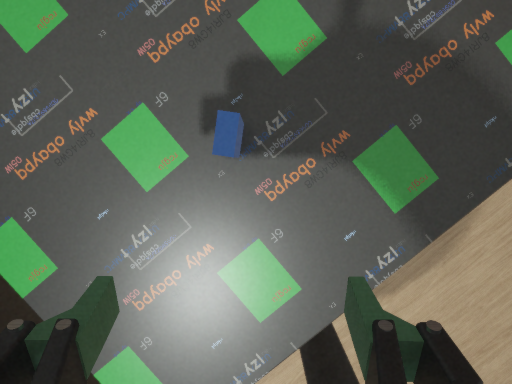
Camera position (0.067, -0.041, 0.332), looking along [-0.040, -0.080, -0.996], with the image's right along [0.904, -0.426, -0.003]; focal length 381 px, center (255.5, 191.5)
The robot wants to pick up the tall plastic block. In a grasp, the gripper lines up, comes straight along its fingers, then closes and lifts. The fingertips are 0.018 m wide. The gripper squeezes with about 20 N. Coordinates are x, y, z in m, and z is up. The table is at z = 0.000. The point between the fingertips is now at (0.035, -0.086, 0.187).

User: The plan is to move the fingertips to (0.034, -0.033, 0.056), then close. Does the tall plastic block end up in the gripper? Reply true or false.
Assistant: false

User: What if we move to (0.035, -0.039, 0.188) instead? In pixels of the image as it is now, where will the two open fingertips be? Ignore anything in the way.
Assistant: (60, 186) and (296, 187)

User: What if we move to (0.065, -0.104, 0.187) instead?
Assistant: (206, 302) and (436, 303)

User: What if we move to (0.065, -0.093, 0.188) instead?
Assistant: (192, 279) and (424, 280)
